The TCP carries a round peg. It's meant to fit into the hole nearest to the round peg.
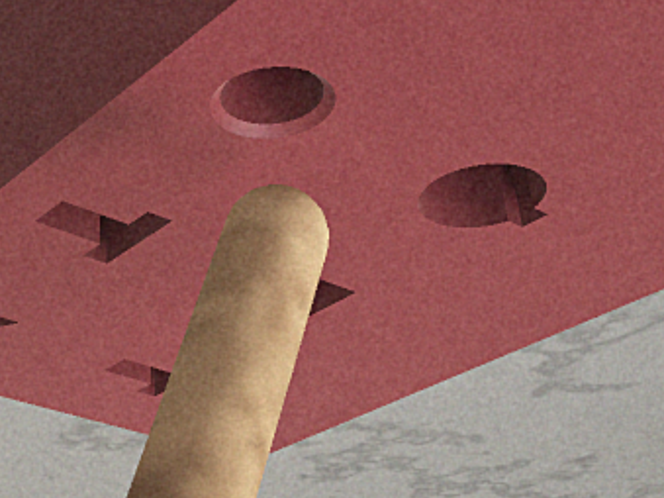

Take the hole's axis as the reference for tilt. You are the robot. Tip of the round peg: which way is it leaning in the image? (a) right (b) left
a

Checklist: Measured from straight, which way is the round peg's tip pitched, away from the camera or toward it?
The tip is pitched 12° away from the camera.

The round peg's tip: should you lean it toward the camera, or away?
toward

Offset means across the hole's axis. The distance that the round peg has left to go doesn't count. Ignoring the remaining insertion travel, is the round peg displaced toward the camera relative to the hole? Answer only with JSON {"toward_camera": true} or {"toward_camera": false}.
{"toward_camera": true}

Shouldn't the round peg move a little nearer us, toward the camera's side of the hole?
No
